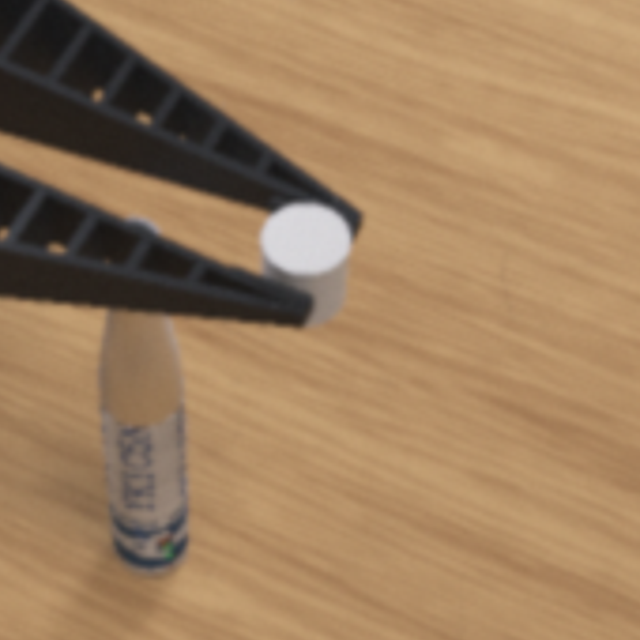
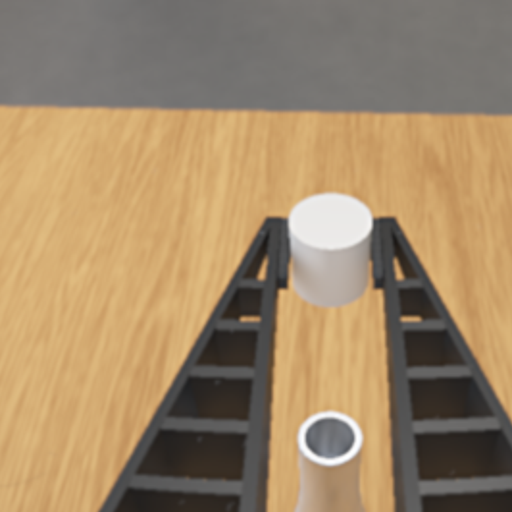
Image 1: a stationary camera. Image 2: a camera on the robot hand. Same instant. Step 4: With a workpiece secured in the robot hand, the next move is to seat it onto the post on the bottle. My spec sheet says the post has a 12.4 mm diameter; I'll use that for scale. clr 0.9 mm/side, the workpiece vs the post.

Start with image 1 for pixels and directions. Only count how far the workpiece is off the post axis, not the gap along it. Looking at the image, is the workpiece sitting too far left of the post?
No
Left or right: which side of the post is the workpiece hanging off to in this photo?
right
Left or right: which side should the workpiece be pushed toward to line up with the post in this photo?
left
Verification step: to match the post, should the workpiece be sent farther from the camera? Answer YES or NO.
YES
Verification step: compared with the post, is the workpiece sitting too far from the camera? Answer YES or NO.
NO
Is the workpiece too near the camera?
Yes
